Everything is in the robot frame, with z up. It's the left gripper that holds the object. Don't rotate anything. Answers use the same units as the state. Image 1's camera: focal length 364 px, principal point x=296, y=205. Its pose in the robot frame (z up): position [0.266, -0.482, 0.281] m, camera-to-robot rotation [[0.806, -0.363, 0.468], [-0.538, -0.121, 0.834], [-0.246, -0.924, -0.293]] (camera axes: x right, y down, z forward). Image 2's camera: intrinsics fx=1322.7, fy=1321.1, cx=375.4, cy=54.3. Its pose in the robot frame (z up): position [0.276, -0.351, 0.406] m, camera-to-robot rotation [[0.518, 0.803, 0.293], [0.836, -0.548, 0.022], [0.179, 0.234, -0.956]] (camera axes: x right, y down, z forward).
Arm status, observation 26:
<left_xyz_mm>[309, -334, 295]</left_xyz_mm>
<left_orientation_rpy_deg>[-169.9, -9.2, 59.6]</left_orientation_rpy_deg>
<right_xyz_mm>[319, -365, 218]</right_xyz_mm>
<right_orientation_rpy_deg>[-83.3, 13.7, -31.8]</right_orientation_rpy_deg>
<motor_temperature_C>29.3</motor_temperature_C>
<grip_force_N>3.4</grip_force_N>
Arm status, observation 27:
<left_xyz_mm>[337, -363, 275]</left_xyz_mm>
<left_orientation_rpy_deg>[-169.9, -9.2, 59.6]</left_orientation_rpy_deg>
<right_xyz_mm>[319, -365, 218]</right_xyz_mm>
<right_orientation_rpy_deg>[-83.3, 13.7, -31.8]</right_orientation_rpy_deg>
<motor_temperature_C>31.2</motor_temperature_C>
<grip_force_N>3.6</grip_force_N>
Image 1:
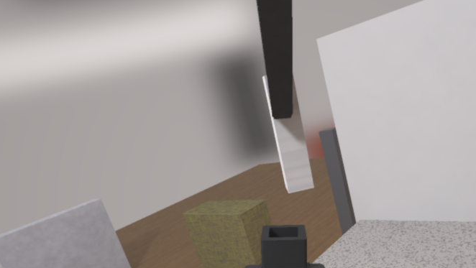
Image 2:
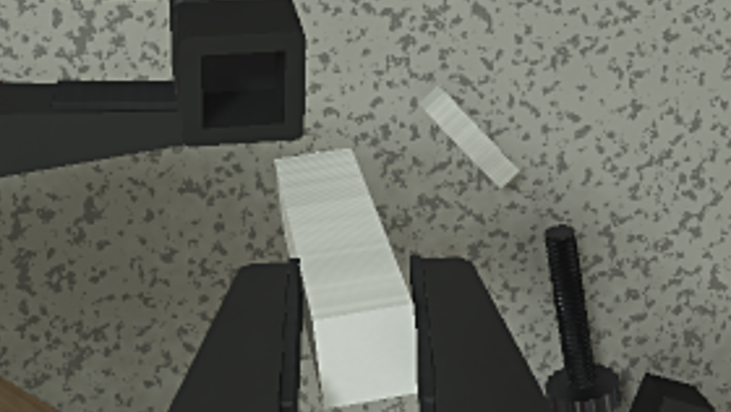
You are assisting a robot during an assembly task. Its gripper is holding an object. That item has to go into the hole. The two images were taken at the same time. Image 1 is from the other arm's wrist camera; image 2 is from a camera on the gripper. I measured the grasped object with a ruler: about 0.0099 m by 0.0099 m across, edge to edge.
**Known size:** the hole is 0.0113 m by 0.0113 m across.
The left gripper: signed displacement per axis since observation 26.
[28, -29, -20]
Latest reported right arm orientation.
[-83.3, 13.7, -31.8]
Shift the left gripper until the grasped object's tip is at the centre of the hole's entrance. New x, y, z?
[324, -365, 261]
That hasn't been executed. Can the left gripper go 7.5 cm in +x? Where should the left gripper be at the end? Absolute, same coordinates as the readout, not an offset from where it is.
[412, -363, 275]
